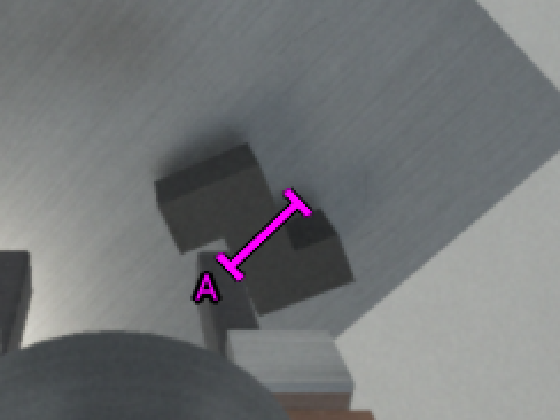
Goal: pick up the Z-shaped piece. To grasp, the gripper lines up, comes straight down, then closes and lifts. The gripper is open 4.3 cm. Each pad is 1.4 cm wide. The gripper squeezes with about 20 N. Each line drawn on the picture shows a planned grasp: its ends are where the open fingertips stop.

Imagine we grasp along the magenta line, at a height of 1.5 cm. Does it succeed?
Yes.
